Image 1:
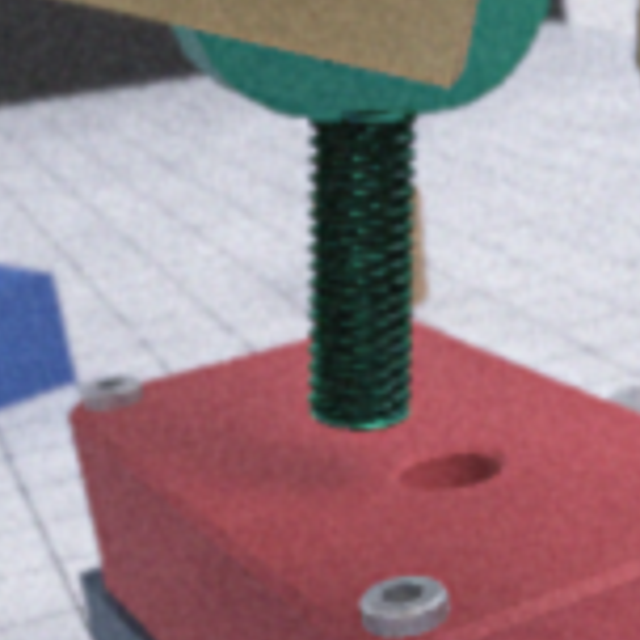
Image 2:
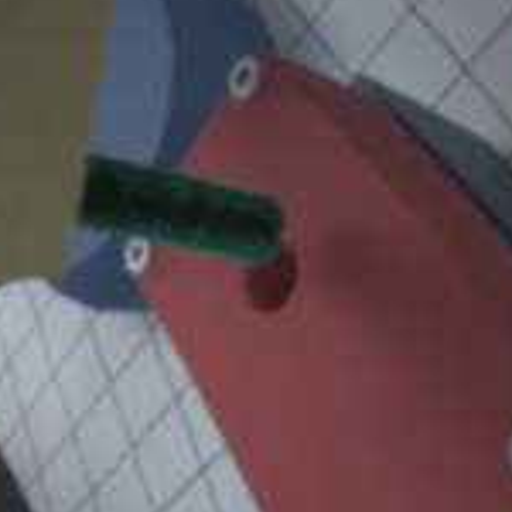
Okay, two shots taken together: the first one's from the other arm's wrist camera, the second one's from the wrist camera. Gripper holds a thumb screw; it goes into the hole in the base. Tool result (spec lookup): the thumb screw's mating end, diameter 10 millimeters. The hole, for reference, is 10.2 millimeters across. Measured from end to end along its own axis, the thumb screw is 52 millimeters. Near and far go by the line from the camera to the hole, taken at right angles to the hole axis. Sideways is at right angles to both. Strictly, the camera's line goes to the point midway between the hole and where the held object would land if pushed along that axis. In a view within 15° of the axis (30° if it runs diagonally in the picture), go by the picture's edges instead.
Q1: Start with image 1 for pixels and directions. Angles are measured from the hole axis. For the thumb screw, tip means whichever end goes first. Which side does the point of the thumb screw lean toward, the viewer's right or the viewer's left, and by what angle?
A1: The viewer's left, 9°

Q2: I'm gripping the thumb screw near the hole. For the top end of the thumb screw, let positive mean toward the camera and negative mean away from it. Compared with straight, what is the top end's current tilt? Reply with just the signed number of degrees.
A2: 2

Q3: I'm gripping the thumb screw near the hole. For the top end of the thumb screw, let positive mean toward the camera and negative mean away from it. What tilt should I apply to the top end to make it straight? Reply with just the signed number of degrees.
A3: -2

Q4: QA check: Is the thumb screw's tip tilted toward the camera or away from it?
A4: The tip is tilted 2° away from the camera.

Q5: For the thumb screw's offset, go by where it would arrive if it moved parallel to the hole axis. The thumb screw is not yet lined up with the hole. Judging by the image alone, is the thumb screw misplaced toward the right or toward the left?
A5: Toward the left

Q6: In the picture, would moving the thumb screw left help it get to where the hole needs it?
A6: No

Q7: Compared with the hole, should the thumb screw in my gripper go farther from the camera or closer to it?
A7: It should go farther from the camera.

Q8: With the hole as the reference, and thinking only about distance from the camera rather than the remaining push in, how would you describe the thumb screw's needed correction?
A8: Further from the camera

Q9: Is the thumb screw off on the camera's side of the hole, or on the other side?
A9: the camera's side
